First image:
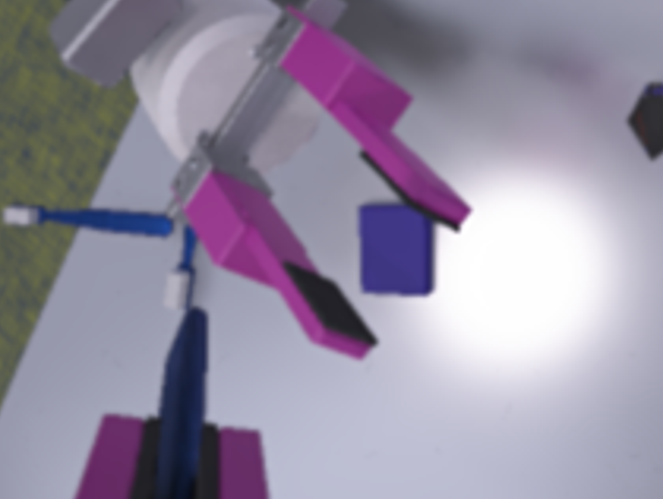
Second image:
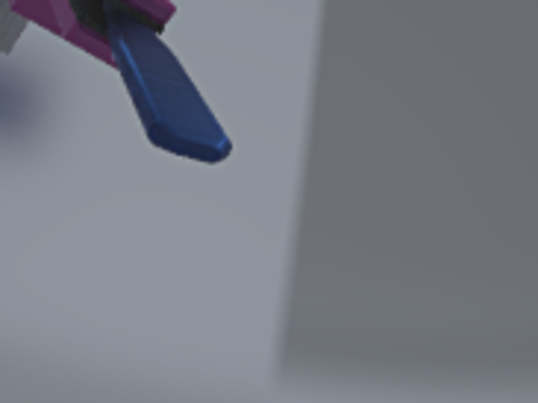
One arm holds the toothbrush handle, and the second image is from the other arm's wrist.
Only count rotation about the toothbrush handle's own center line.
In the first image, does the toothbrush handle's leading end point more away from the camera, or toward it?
Away
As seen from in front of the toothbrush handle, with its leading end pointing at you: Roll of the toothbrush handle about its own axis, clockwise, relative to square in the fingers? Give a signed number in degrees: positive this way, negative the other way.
-16
